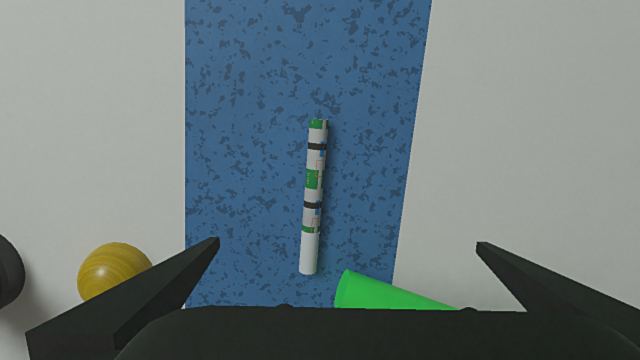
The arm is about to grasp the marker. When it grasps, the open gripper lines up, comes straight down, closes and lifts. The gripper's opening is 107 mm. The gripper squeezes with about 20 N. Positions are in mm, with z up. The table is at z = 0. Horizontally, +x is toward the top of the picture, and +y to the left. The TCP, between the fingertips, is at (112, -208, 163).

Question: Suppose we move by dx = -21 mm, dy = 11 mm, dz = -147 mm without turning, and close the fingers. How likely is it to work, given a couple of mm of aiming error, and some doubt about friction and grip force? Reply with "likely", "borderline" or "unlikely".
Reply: unlikely
